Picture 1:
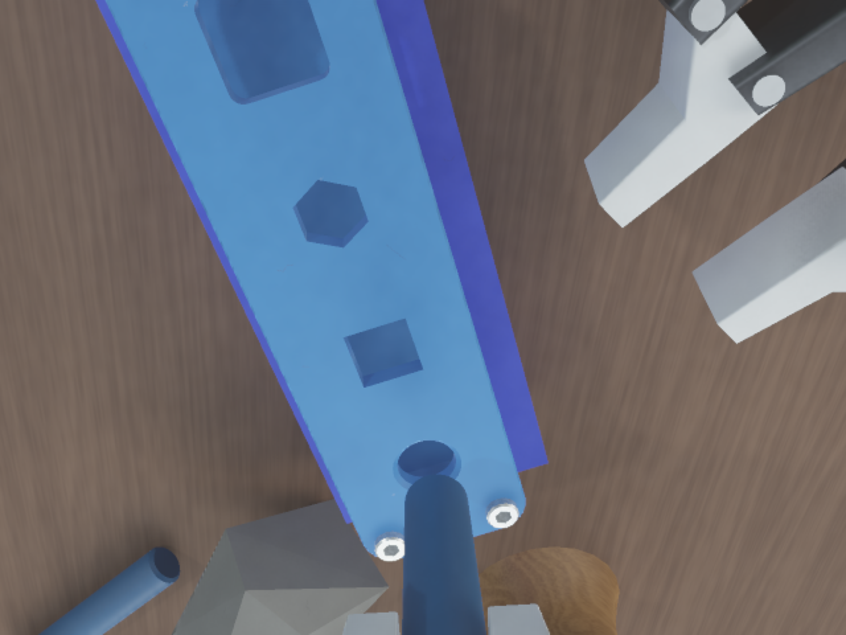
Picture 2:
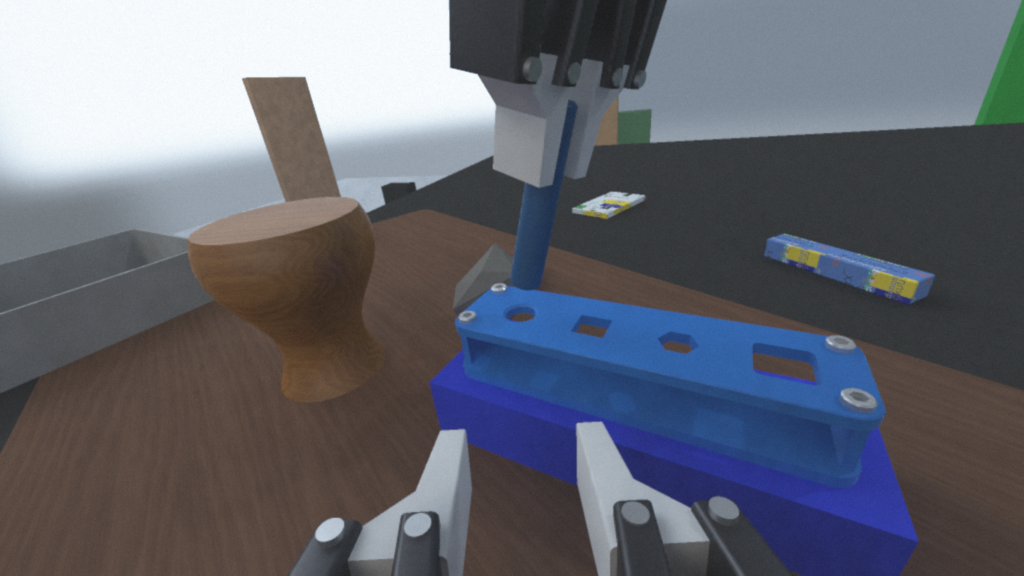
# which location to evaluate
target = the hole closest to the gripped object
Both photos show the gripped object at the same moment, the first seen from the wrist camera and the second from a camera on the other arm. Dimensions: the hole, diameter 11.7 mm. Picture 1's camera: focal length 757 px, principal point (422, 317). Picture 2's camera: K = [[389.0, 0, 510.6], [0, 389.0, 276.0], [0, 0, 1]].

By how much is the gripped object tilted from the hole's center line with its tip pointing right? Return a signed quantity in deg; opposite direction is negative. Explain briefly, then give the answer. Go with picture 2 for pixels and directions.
Tip at (525, 283)
30 mm back along its center line: (539, 204)
If it were straight, that would be at (517, 201)
The difference has a component of 21.5 px right
At about 3.09 px/mm, that's 21.5 / 3.09 = 7.0 mm
Its tail end leans asin(7.0 / 30) = 13° that way, so its tip points left
Answer: -13
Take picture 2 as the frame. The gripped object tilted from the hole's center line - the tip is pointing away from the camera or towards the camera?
Away
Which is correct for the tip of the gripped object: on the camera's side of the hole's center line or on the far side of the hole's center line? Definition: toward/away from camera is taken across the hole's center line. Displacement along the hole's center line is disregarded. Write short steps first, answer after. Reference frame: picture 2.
Picture 2: tip at (525, 283), hole at (520, 312)
Picture 1: tip at (436, 500), hole at (427, 466)
Let g be the gap along the axis, d the offset away from picture 2's camera, and s the offset to the right in picture 2
s ≈ 2.8 mm
In picture 2 it looks 10.2 mm out along the axis: 0.86 g + 0.51 d - 0.01 s = 10.2
In picture 1 it looks 0.5 mm across the axis (right is positive): -0.79 d - 0.62 s = 0.5
Solving: g = 13.6 mm, d = -2.8 mm
Answer: Camera's side
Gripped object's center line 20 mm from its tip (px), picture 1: (440, 566)
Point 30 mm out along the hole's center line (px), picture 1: (448, 588)
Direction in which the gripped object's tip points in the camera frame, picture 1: [-0.01, -0.27, 0.96]
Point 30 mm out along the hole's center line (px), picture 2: (512, 238)
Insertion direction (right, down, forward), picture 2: [0.10, 0.90, 0.43]
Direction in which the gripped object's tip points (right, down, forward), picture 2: [-0.13, 0.85, 0.51]
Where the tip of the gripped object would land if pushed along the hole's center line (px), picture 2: (528, 315)
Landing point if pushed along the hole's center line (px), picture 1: (427, 451)
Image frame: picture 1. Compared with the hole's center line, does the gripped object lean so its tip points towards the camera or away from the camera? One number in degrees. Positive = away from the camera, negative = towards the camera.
14
